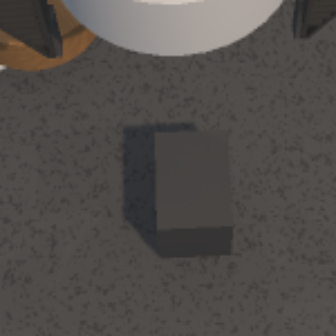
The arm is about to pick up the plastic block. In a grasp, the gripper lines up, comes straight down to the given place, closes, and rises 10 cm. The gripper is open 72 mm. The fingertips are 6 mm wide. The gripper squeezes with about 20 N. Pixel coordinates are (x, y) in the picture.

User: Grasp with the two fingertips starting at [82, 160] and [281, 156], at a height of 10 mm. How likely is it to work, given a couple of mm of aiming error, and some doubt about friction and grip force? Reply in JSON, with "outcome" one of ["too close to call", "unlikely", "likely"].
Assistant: {"outcome": "too close to call"}
